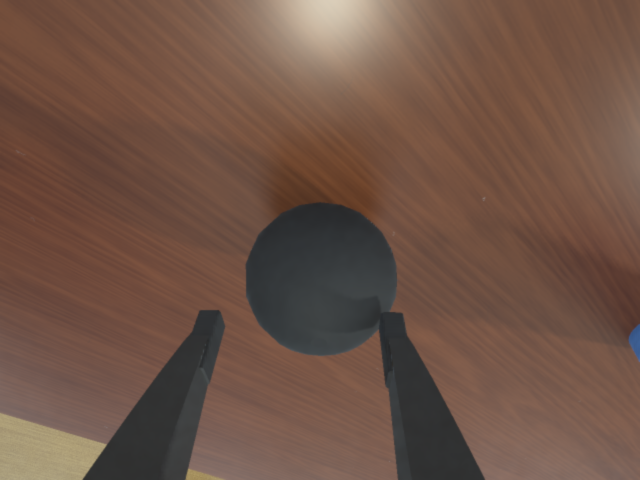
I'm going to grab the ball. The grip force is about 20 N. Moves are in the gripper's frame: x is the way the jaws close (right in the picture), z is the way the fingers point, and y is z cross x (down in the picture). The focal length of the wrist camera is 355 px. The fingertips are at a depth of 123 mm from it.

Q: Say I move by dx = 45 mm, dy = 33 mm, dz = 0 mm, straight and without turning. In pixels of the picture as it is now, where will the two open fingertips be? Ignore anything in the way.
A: (350, 369) and (486, 372)

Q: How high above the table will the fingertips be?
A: 54 mm

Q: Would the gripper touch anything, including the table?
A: Yes.

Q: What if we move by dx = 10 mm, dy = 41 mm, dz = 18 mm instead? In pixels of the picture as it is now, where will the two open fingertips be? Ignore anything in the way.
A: (271, 340) and (389, 342)

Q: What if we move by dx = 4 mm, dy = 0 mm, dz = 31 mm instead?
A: (249, 257) and (380, 258)

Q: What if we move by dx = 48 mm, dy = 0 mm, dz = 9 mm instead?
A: (359, 300) and (511, 302)

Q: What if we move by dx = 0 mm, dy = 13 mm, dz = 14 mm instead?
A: (238, 309) and (372, 311)

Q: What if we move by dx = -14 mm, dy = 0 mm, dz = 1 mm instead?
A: (183, 314) and (337, 316)

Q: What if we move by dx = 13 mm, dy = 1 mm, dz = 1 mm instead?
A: (260, 318) and (416, 321)

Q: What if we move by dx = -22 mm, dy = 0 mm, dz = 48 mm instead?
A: (199, 230) and (318, 231)
